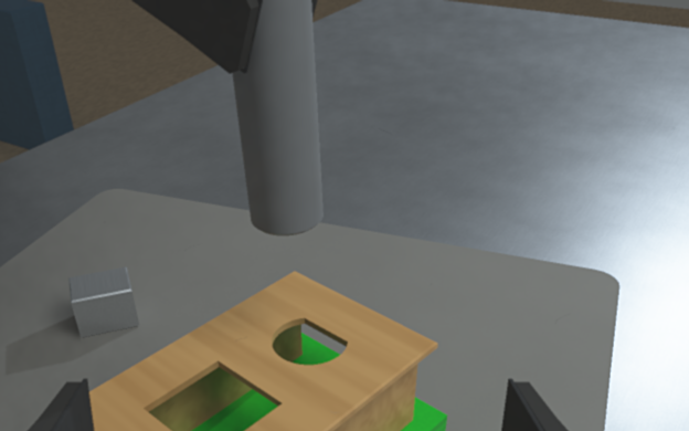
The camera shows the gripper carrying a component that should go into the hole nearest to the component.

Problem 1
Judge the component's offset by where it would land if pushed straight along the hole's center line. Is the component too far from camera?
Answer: Yes
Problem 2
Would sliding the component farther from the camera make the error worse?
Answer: Yes
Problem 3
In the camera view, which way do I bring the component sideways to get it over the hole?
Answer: To the right
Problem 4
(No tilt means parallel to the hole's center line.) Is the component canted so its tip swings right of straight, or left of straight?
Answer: Right
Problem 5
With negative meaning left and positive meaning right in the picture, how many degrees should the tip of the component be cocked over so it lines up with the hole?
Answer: -2°
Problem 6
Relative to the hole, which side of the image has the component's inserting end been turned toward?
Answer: Right
